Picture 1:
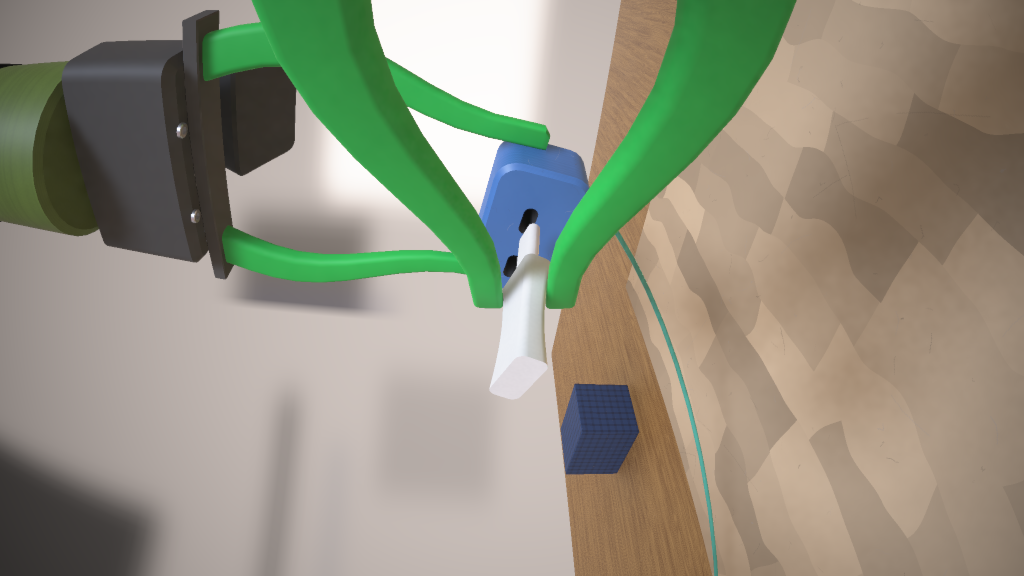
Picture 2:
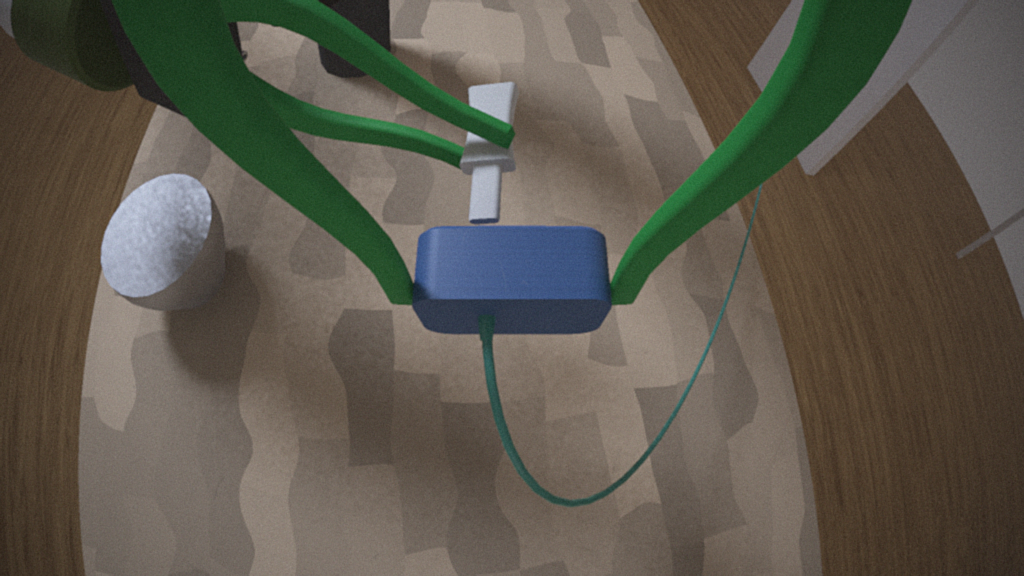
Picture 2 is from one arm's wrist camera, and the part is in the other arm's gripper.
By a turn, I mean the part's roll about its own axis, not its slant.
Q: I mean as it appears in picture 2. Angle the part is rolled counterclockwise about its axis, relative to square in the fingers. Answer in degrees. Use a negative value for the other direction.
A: 26
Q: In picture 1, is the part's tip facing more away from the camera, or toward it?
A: away
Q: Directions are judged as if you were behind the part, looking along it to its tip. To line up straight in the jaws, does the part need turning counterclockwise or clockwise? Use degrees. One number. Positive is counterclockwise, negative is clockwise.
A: 26
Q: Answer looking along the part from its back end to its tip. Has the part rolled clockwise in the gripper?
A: yes
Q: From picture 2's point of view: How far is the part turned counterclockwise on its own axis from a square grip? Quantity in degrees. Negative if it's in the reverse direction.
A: 26
